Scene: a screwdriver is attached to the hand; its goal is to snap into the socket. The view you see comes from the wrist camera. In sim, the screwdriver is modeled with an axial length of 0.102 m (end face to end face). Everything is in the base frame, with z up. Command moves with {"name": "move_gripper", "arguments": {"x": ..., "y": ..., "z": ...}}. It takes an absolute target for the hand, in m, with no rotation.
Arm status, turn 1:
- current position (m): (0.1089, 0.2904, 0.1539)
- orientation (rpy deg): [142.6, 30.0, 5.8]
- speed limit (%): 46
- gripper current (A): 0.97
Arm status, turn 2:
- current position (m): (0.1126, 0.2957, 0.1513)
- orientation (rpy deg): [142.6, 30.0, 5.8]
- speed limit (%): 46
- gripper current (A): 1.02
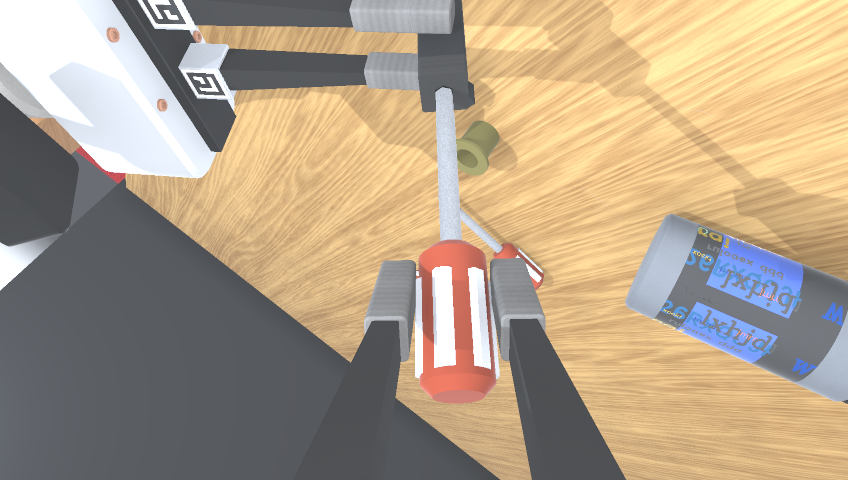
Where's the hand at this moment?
(0.1126, 0.2957, 0.1513)
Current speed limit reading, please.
46%
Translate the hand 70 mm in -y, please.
{"name": "move_gripper", "arguments": {"x": 0.1126, "y": 0.2257, "z": 0.1513}}
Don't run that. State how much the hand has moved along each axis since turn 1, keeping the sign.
(0.0037, 0.0053, -0.0026)
